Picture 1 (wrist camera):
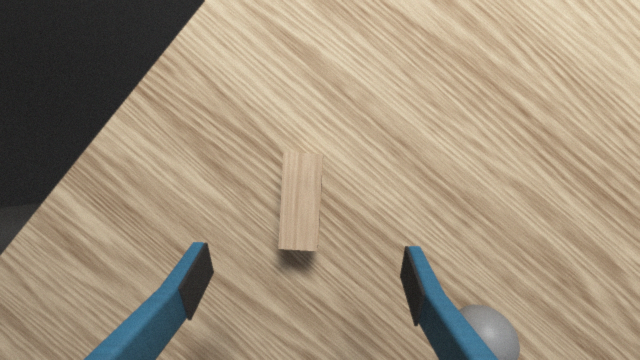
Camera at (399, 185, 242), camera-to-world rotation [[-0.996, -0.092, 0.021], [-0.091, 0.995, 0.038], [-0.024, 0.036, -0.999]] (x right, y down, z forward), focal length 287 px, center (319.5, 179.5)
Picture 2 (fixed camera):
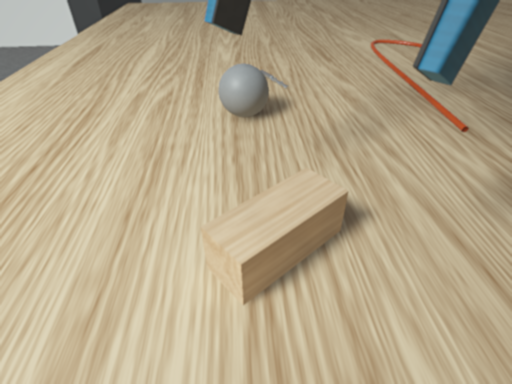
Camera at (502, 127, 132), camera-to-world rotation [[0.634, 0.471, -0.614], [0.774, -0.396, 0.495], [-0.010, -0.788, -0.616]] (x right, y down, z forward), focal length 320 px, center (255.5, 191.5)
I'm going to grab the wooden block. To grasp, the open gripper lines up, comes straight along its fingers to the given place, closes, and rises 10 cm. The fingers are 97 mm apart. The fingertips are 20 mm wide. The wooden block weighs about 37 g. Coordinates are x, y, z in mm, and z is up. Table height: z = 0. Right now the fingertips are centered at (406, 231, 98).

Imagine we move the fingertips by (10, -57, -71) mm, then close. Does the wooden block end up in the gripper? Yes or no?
Yes

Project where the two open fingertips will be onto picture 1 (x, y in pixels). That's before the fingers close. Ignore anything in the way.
(241, 153) and (370, 154)

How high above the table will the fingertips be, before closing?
26 mm
